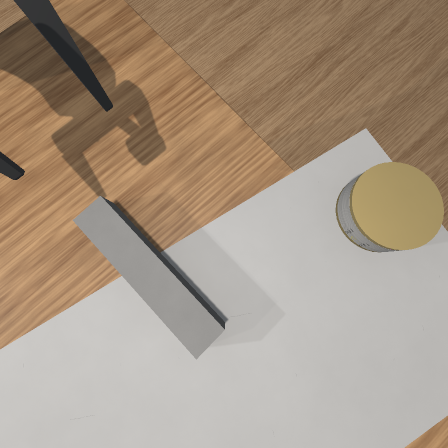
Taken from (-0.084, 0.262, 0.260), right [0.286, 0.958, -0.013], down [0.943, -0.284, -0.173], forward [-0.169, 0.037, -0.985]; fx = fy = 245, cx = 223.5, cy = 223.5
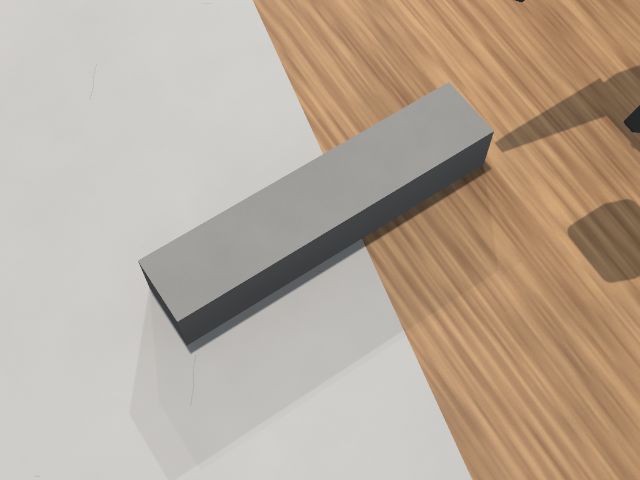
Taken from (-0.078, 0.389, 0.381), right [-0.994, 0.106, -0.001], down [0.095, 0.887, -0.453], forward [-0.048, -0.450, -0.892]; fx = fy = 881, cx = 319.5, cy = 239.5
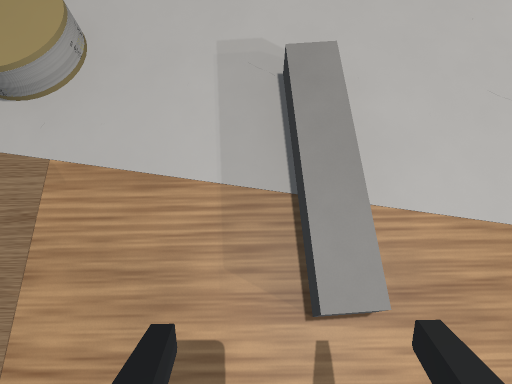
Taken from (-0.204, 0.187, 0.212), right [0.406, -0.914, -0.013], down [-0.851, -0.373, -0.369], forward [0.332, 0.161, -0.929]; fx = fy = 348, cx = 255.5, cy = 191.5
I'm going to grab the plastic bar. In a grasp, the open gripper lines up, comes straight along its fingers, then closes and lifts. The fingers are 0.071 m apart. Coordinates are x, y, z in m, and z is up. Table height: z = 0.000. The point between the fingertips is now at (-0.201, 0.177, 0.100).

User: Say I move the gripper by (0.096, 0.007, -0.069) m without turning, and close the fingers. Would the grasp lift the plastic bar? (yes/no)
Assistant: yes
